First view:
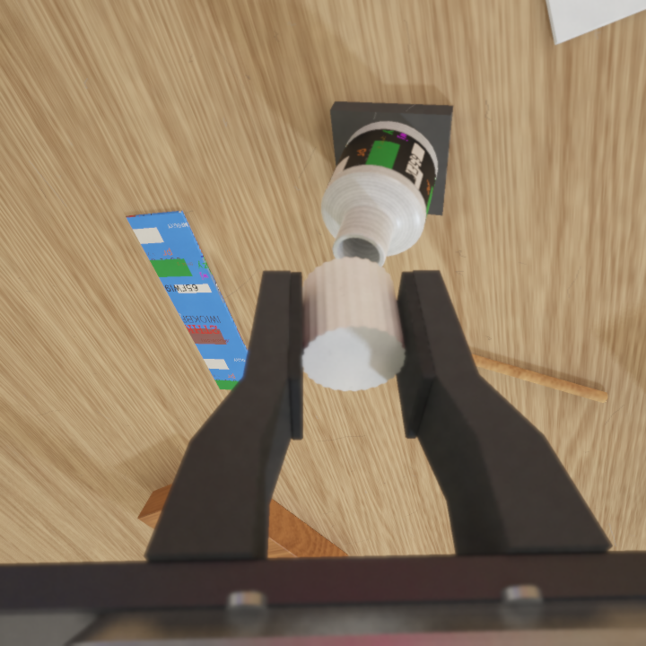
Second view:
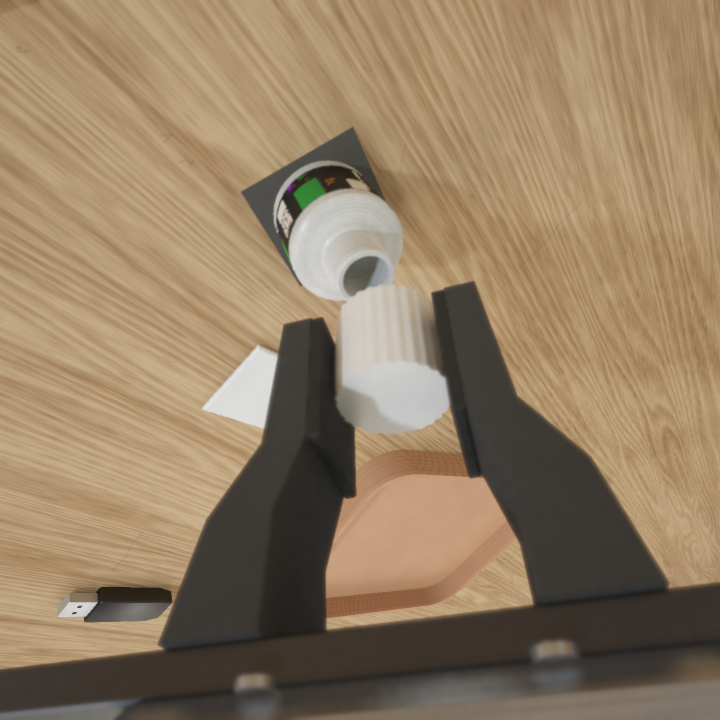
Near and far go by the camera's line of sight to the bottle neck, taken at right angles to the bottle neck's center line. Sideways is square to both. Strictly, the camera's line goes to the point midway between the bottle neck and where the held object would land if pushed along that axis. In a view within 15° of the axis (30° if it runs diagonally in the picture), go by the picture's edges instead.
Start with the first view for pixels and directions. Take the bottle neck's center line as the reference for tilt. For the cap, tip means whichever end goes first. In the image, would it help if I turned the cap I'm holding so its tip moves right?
Yes
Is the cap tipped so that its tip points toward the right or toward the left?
Its tip points toward the left.
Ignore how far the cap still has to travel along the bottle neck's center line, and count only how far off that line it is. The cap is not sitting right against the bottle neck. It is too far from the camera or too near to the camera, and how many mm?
Too near to the camera, by 3 mm.
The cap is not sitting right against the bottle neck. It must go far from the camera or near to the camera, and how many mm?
Far from the camera, by 3 mm.
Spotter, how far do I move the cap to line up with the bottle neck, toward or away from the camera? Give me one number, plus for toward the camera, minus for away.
-3 mm
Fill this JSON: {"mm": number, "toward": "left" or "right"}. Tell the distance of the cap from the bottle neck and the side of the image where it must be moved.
{"mm": 1, "toward": "left"}
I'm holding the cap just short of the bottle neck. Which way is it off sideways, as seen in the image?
Right.
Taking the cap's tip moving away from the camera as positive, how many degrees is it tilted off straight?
8°
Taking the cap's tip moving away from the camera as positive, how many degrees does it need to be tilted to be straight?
-8°
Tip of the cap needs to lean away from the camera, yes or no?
No
